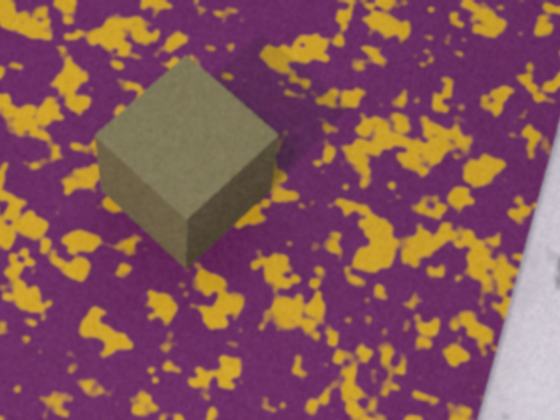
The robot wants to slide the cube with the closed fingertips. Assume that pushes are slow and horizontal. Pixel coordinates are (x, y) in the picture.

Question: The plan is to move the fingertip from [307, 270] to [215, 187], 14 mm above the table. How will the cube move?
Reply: It slides along with almost no turn.
